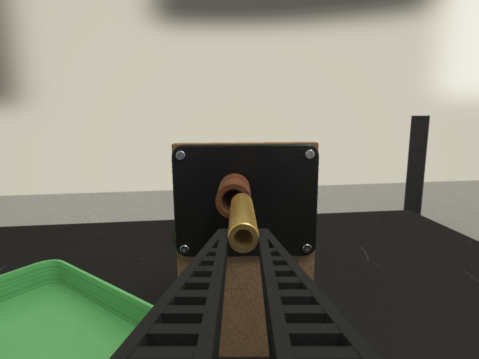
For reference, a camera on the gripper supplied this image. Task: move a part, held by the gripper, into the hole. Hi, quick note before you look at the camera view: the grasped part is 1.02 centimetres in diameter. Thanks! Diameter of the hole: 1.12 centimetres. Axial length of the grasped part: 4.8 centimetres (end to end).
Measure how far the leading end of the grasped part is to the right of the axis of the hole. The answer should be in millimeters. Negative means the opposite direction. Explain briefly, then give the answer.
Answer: Tip at (241,203), hole at (233,201)
Gap along the axis ≈ 5.2 mm
Pushed straight in, it lands at (241,200)
Its miss has a component of 8.3 px to the right
Scale that way ≈ 2.08 px/mm
Offset = 8.3 / 2.08 = 4.0 mm
Final answer: 4.0
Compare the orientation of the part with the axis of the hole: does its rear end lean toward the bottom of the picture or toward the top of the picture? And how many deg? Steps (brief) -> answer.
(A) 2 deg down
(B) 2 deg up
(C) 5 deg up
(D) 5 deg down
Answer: Tip at (241,203)
30 mm back along its center line: (242,222)
If it were straight, that would be at (242,225)
The difference has a component of 2.7 px toward the top of the picture
At about 2.57 px/mm, that's 2.7 / 2.57 = 1.1 mm
Its rear end leans asin(1.1 / 30) = 2° that way, so its tip points toward the bottom of the picture
Final answer: B
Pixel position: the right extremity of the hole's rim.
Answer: (245,201)
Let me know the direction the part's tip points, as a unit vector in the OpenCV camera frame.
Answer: [0.00, -0.14, 0.99]
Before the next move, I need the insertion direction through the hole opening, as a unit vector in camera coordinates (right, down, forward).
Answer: [0.01, -0.18, 0.98]
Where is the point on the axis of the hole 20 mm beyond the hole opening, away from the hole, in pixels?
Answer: (232,214)
